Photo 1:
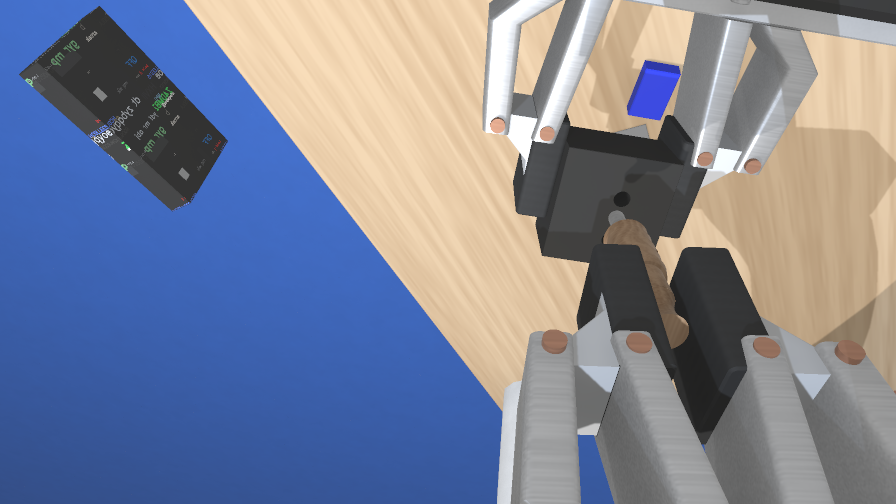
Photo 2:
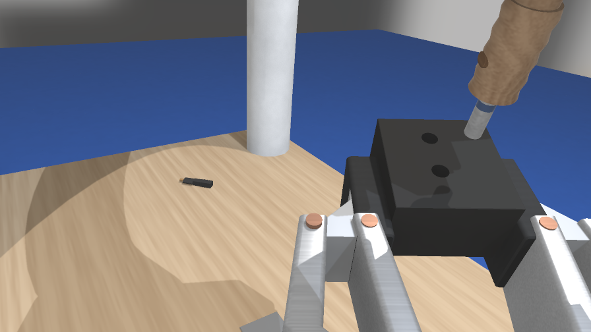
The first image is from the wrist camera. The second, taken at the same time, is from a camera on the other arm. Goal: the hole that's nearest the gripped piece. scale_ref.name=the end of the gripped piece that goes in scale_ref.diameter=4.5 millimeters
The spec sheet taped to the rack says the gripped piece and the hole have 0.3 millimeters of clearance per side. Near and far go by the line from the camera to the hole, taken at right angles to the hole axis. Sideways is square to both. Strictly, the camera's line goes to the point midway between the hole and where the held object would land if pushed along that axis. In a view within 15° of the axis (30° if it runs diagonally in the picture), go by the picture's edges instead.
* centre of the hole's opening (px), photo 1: (622, 199)
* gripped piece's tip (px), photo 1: (616, 217)
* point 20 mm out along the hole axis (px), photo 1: (637, 227)
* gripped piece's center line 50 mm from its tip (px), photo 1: (658, 312)
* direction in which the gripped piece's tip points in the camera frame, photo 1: [0.06, -0.46, 0.89]
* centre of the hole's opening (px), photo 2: (440, 171)
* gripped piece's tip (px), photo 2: (472, 133)
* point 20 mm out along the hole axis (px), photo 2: (461, 117)
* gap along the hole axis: 14.2 mm
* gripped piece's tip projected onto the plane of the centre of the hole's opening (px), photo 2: (456, 170)
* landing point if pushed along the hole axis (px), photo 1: (606, 198)
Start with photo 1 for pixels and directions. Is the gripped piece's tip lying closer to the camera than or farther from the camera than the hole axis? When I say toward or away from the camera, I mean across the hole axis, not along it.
closer
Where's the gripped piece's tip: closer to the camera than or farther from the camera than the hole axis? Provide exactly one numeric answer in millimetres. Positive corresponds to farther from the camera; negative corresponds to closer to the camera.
-2.7
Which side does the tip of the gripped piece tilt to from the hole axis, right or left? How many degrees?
right, 1.1°
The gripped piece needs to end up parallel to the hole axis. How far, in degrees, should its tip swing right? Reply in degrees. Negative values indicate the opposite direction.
-1.1
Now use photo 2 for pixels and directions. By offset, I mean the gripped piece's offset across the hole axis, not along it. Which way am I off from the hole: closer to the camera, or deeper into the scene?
Deeper into the scene.
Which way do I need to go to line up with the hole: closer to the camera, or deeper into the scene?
Closer to the camera.
